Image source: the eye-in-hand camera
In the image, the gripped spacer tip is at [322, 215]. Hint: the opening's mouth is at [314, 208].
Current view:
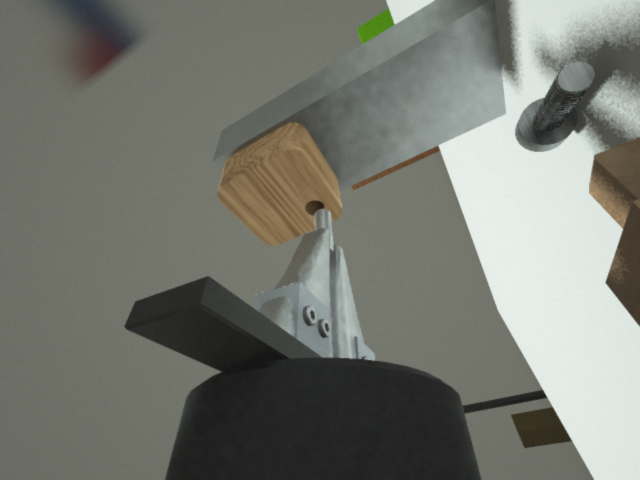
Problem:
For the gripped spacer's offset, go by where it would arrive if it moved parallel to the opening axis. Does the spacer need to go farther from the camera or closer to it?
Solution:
Farther from the camera, by 7.1 mm.

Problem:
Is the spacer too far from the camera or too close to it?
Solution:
Too close to the camera, by 7.1 mm.

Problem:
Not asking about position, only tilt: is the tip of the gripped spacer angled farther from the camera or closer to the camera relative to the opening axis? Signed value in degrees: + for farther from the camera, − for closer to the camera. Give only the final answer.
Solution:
-1

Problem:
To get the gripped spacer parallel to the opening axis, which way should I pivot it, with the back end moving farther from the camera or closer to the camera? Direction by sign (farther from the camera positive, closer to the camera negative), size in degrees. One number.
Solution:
-1

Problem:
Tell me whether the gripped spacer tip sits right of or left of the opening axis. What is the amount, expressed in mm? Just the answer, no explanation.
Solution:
right, 3.3 mm
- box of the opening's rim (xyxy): [304, 200, 324, 215]
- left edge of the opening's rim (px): [304, 208]
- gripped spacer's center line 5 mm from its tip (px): [323, 222]
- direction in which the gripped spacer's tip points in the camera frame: [-0.04, -0.75, 0.66]
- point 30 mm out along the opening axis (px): [318, 254]
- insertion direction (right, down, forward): [-0.06, -0.74, 0.67]
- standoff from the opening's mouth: 13.3 mm
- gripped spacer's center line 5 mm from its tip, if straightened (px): [323, 222]
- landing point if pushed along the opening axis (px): [320, 196]
